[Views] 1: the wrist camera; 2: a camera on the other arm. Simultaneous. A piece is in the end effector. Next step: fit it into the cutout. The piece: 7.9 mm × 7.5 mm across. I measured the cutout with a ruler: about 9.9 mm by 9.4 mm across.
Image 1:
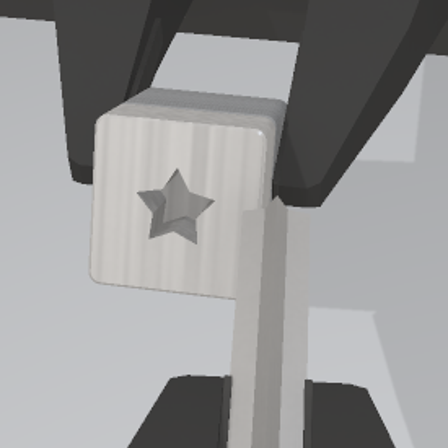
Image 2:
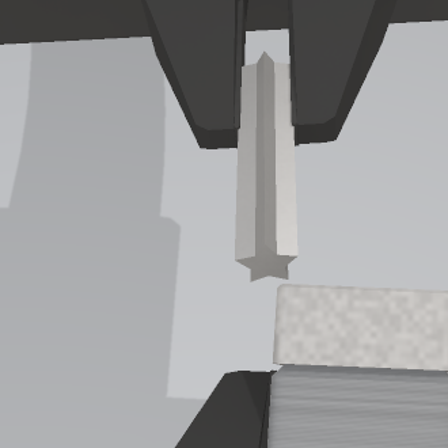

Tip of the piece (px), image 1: [275, 220]
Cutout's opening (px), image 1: [174, 209]
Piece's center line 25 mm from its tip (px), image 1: [267, 397]
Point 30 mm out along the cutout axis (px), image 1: [110, 282]
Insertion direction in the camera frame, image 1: [0.15, -0.18, 0.97]
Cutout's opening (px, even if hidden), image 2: [367, 295]
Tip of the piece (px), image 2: [267, 264]
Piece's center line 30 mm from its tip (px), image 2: [266, 105]
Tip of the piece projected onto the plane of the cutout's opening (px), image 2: [265, 290]
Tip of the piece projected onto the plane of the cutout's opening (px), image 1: [279, 213]
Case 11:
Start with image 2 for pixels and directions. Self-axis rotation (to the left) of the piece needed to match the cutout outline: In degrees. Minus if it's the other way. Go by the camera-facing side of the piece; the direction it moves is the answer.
0
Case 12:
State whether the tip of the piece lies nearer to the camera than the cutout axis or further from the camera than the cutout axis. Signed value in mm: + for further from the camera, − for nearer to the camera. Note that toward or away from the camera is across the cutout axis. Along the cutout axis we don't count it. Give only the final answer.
-0.2
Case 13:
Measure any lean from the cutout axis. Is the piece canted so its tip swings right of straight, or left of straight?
Right
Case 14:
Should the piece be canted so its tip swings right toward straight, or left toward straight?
Left
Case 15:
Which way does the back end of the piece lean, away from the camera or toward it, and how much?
Away from the camera, 32 degrees.
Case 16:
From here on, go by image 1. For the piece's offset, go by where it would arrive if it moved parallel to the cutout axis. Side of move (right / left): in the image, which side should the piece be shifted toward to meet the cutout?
Left
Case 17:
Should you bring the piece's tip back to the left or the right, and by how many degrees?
The right, 4°
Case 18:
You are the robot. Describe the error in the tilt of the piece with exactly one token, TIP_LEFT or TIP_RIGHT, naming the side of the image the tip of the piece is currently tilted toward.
TIP_LEFT
